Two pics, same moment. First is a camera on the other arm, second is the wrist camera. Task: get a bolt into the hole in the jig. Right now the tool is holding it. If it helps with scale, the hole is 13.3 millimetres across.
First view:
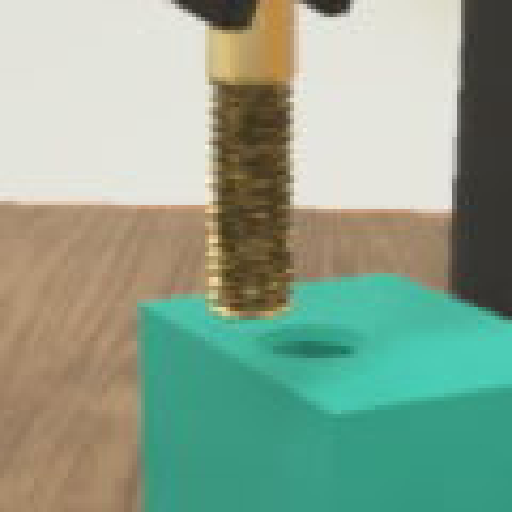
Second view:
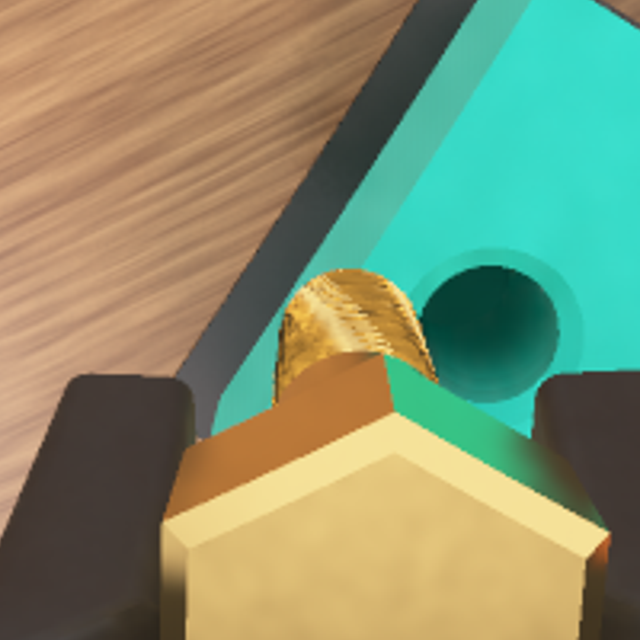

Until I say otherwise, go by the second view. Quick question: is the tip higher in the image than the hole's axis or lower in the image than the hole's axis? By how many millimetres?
higher, 2.5 mm

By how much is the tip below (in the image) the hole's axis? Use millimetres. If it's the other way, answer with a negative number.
-2.5
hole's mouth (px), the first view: (311, 341)
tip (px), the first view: (251, 309)
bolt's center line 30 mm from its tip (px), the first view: (251, 86)
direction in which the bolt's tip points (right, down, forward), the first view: [-0.02, 0.94, 0.35]
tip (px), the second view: (349, 332)
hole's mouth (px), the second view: (490, 339)
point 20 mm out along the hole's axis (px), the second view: (521, 395)
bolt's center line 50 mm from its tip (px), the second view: (370, 537)
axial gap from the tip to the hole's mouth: 7.3 mm
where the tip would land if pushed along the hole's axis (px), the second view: (347, 315)
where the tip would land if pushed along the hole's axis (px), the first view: (251, 360)
